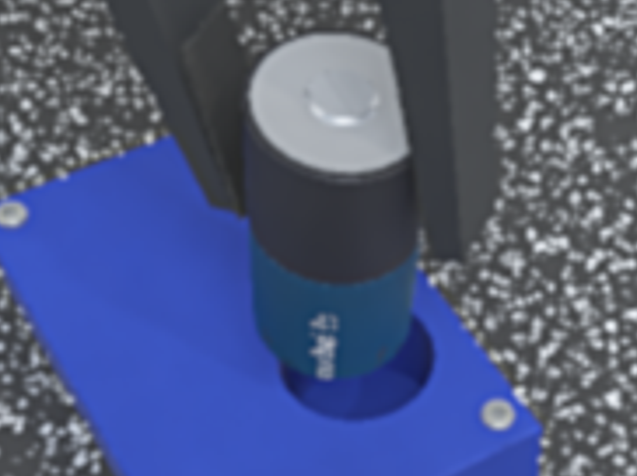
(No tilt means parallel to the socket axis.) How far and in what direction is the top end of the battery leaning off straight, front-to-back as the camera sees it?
6.0° toward the camera
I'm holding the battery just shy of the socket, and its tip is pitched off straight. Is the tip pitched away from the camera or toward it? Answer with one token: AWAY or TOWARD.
AWAY
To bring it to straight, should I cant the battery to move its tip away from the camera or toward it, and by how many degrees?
Tip toward the camera, 6.0°
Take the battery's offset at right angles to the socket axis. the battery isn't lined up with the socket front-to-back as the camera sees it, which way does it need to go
forward, toward the camera
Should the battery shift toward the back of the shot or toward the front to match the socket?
Toward the front
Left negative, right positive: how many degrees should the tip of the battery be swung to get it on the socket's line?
6.1°
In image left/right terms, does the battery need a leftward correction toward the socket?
No
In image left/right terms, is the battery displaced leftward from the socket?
Yes
